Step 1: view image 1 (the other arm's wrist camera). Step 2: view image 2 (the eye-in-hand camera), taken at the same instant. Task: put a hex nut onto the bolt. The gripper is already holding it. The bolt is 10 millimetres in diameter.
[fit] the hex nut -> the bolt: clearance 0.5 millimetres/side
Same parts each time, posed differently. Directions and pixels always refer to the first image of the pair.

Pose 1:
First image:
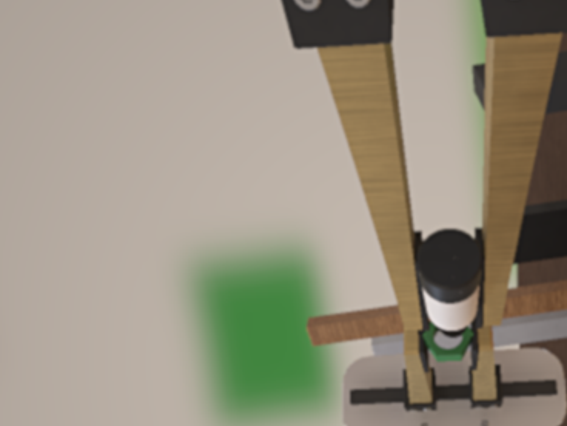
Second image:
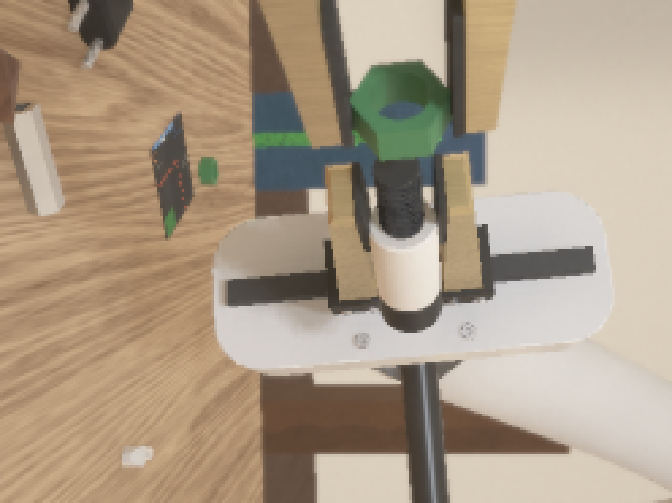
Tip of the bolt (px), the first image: (452, 324)

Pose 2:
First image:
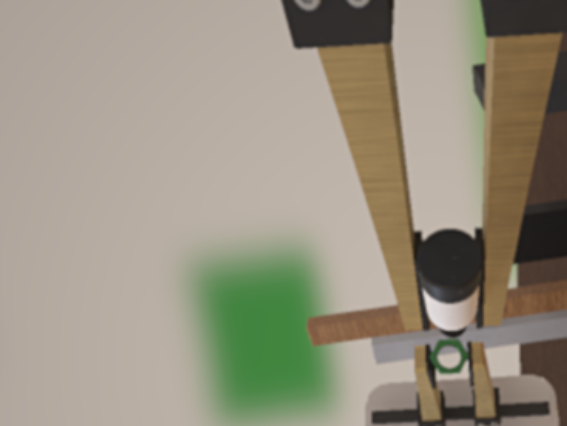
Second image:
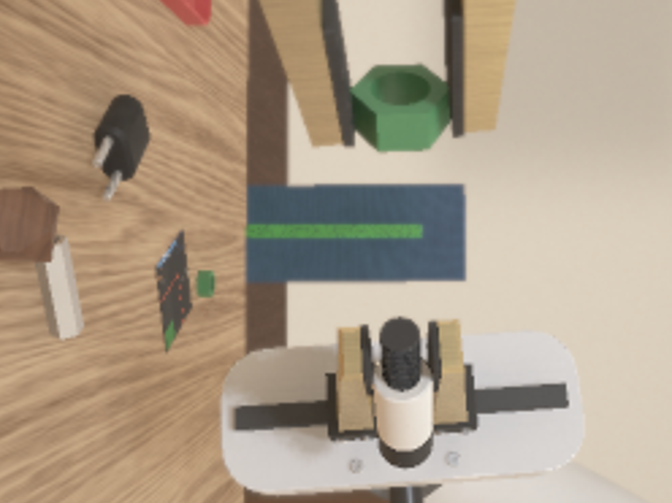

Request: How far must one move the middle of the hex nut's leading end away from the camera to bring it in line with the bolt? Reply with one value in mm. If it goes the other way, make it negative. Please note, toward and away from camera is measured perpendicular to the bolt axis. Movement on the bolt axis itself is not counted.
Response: -3.4
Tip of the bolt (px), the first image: (452, 324)

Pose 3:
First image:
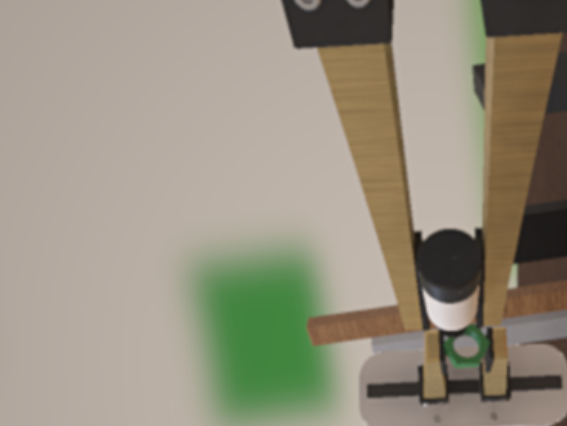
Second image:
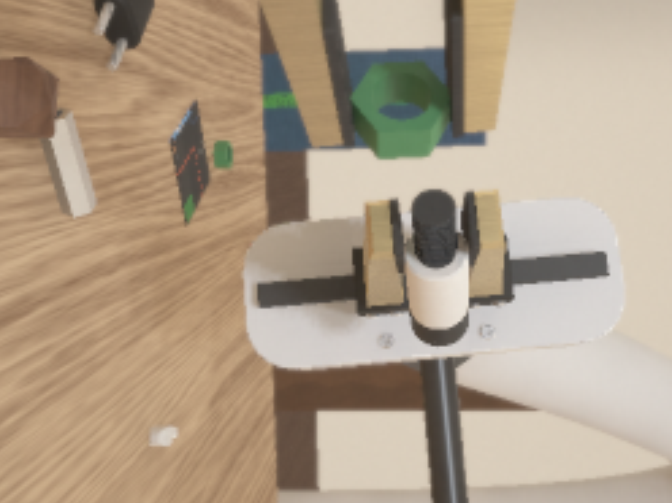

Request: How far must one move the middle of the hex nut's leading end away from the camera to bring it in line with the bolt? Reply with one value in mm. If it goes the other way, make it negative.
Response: -0.5
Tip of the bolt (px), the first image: (452, 324)

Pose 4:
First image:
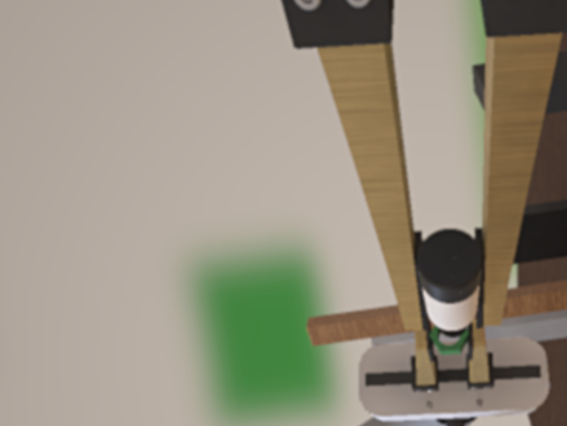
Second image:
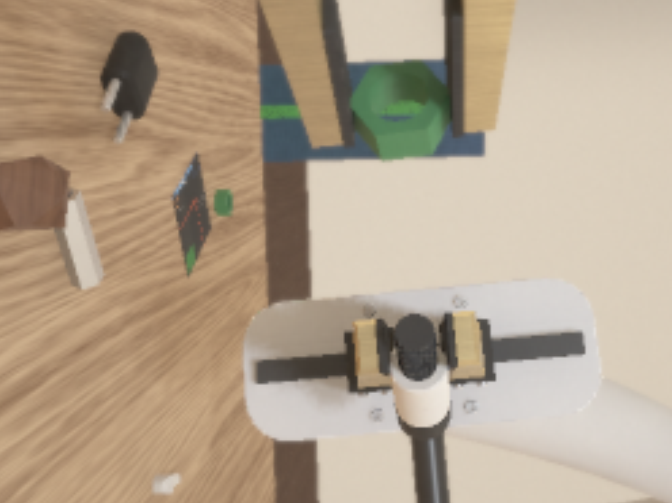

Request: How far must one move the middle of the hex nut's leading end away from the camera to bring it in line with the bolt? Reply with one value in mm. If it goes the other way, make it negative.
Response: -13.6
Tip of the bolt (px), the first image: (452, 324)

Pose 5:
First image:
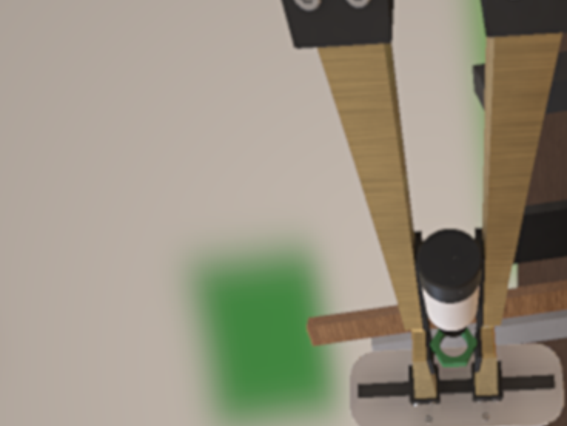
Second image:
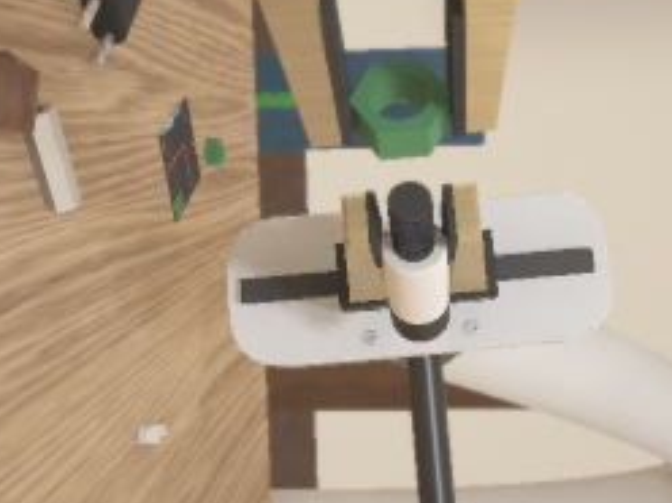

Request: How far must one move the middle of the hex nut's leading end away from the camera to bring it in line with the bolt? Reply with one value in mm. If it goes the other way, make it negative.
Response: 0.0
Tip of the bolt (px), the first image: (452, 324)

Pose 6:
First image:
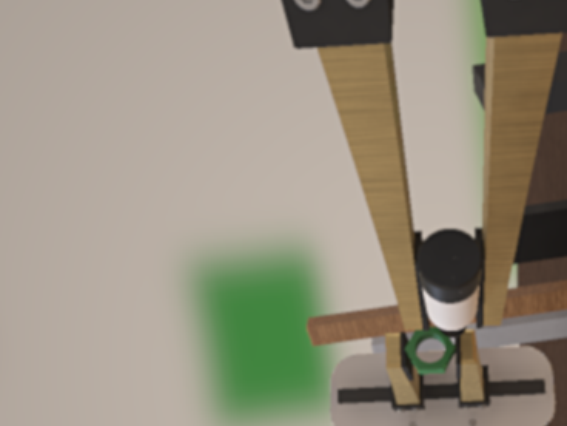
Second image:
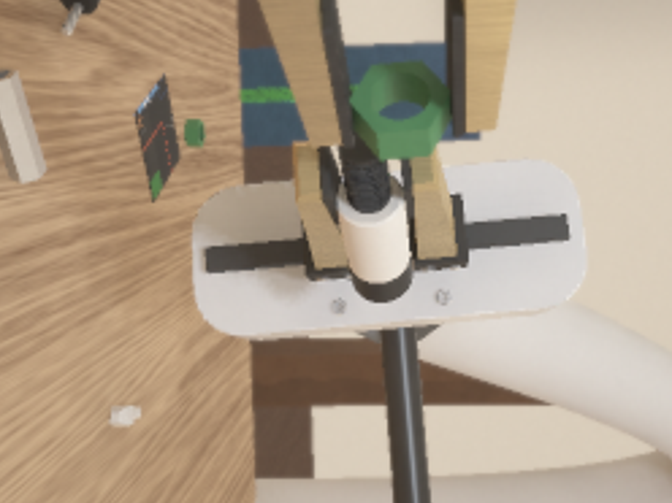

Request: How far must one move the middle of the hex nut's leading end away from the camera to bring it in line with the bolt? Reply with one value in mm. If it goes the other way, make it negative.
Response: 4.1
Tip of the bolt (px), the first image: (452, 324)
